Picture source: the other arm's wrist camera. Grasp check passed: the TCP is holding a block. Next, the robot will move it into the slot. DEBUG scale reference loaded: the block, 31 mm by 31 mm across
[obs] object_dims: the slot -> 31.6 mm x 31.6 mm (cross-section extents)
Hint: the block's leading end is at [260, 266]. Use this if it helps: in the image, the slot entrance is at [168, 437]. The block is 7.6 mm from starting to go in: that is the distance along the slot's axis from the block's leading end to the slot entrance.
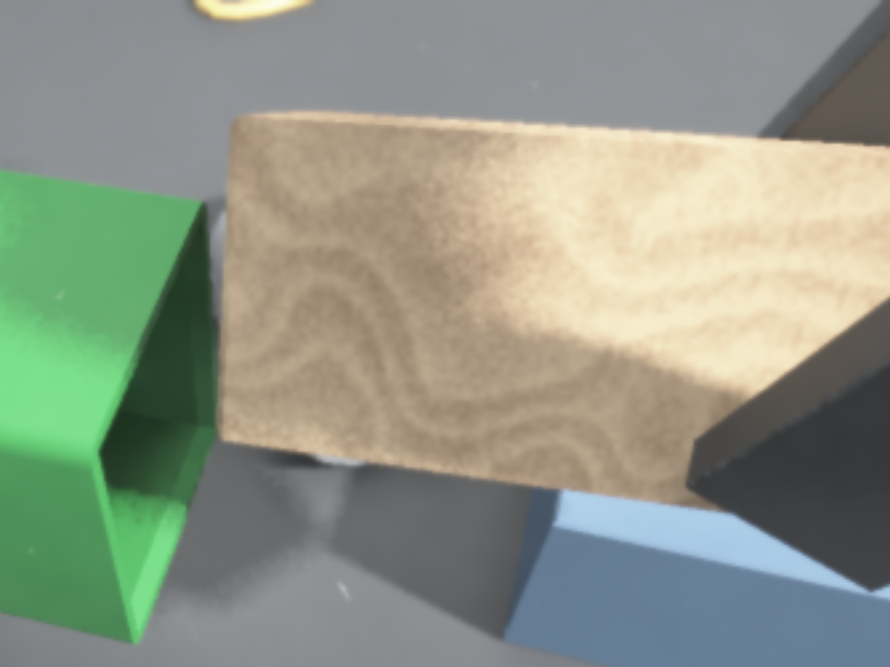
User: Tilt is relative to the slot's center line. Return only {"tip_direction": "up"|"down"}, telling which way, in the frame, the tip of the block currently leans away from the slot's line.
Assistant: {"tip_direction": "down"}

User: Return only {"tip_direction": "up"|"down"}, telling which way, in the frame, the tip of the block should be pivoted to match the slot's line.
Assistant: {"tip_direction": "up"}

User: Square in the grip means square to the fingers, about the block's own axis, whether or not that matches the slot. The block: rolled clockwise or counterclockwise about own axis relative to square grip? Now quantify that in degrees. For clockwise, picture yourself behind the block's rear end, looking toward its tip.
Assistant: 31° clockwise

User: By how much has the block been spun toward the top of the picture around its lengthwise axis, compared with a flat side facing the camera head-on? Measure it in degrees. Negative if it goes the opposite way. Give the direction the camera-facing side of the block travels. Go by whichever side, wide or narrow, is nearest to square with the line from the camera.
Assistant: -9

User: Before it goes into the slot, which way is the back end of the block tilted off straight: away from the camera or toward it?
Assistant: The back end is tilted 3° toward the camera.

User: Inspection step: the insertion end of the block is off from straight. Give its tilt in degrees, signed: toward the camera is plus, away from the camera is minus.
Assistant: -3°

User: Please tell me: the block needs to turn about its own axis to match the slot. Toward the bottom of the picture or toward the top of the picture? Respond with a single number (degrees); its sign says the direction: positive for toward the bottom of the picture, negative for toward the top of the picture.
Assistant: 31

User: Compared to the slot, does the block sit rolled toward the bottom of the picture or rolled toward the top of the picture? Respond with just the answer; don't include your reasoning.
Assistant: up

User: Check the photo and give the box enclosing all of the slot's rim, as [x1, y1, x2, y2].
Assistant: [107, 241, 211, 613]

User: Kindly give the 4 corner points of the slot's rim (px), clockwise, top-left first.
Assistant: [198, 241], [211, 428], [141, 613], [107, 449]

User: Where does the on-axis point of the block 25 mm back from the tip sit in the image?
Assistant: [484, 289]

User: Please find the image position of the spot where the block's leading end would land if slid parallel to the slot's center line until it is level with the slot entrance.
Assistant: [196, 256]
